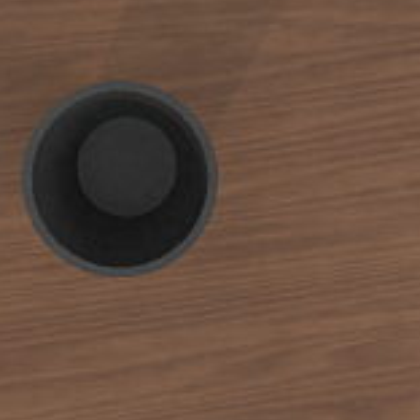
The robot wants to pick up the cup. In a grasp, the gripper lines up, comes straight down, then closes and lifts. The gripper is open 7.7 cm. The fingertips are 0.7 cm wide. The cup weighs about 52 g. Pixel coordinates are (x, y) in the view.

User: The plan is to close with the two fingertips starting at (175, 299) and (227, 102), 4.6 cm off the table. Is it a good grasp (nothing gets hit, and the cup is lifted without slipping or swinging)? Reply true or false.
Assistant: false
